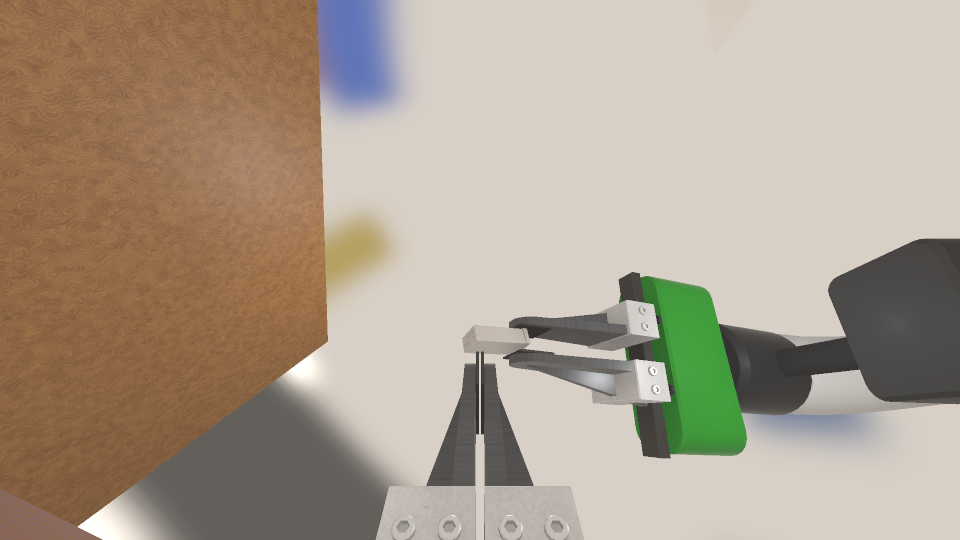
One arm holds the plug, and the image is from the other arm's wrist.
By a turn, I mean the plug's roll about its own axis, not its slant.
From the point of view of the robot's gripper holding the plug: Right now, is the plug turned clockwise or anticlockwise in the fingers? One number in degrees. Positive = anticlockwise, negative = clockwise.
-15.7
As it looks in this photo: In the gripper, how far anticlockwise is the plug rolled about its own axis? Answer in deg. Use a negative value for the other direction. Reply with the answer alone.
15.7
